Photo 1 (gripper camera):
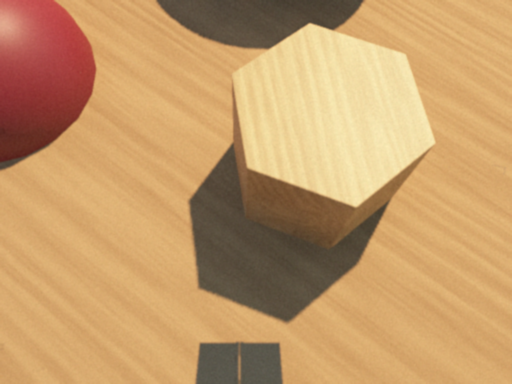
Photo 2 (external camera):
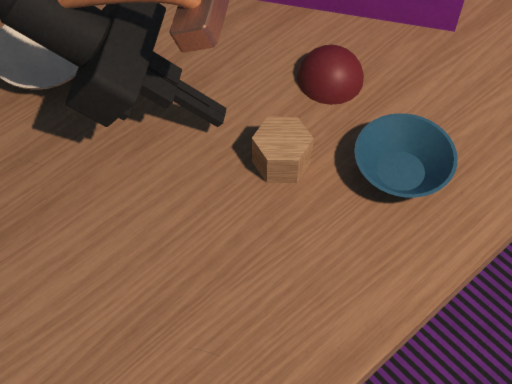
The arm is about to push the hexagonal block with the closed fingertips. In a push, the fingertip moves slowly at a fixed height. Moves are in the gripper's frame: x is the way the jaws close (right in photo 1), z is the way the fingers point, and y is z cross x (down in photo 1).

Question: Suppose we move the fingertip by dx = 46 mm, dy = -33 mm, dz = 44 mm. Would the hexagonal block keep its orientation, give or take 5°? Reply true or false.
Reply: false

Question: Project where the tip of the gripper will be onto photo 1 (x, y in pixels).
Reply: (402, 154)
